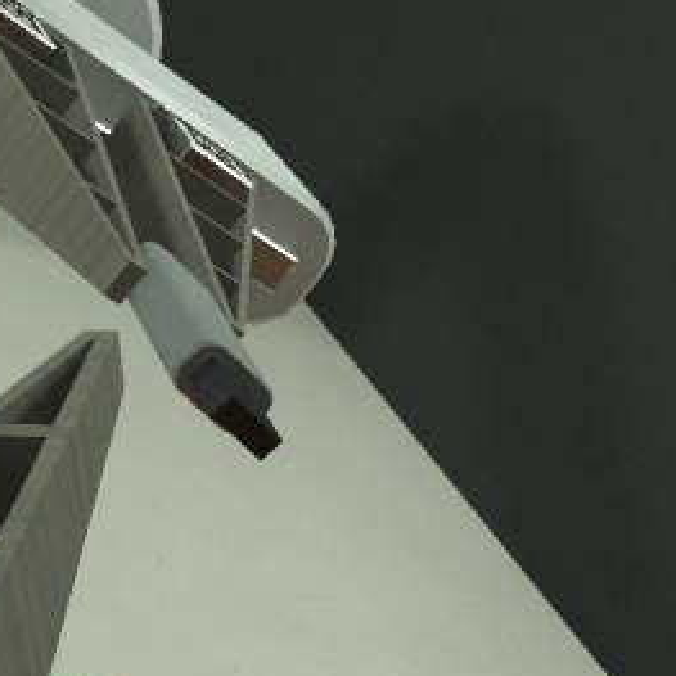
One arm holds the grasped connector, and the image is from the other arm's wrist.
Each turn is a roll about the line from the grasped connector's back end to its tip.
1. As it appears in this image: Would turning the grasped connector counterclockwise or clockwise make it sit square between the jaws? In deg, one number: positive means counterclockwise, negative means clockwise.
10.9
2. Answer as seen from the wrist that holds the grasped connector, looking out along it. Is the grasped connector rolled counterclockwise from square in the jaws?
Yes
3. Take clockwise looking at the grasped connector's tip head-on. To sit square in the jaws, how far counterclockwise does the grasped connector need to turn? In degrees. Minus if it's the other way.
10.9
